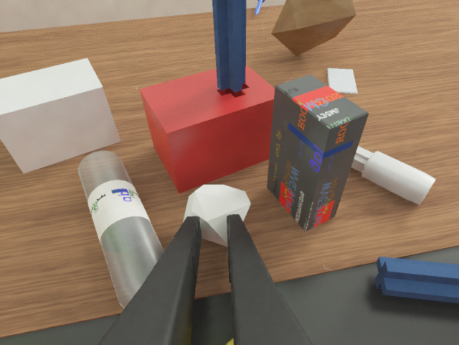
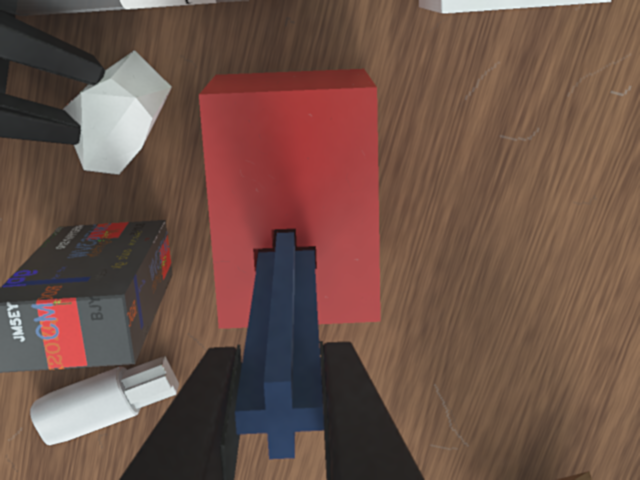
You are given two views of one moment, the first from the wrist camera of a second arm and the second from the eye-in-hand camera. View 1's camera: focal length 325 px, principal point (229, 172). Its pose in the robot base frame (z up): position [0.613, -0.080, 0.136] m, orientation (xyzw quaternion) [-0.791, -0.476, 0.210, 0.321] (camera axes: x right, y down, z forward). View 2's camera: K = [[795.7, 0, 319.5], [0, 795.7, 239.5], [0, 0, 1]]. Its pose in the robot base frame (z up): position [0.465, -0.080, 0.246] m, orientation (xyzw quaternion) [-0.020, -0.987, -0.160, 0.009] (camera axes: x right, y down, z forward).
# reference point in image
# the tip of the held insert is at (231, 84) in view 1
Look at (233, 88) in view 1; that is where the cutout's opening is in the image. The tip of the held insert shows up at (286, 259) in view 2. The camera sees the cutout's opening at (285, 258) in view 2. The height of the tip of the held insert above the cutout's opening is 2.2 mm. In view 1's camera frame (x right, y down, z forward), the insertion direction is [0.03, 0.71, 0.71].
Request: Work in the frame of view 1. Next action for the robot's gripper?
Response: Shift the held insert 1 mm to the right. Then push it straight in.
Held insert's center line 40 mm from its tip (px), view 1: (229, 5)
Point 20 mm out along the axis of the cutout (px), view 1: (232, 53)
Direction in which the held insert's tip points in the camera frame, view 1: [0.03, 0.71, 0.71]
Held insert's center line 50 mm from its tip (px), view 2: (283, 340)
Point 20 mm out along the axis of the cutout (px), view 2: (283, 286)
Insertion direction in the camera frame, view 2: [-0.02, -0.32, 0.95]
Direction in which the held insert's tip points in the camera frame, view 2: [-0.02, -0.31, 0.95]
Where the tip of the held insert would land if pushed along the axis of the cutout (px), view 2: (287, 256)
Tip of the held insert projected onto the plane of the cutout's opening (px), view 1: (231, 88)
